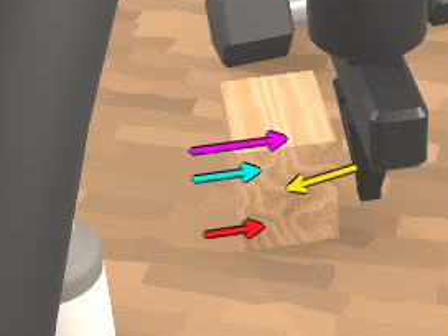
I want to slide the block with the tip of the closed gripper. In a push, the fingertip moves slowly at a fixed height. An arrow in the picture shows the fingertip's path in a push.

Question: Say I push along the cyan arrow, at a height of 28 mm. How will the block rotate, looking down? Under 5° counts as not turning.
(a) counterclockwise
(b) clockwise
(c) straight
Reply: c
